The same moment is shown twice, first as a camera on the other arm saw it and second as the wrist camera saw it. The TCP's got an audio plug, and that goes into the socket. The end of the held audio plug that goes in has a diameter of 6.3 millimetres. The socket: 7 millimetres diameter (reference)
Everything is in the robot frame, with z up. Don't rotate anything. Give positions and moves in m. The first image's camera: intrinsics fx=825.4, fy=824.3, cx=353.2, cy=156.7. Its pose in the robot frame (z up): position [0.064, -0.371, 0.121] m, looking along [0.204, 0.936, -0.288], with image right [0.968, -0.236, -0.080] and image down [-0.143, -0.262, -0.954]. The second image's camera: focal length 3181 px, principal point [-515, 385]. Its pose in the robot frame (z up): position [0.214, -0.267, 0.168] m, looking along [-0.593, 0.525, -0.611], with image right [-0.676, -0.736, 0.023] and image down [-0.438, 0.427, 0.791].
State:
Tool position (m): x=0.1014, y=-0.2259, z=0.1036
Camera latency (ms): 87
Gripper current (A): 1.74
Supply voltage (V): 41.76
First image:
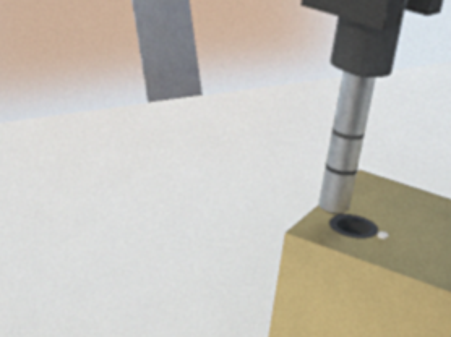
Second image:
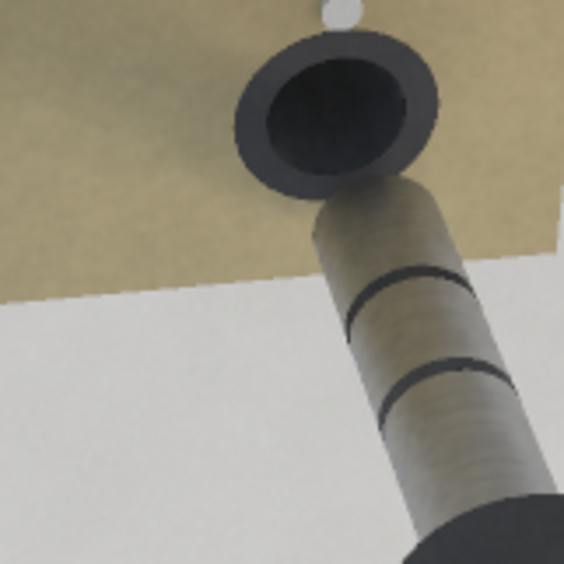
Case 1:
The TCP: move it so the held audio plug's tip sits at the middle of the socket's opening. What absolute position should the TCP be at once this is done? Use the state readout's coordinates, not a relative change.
x=0.1051, y=-0.2268, z=0.0997
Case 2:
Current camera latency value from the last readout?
87 ms
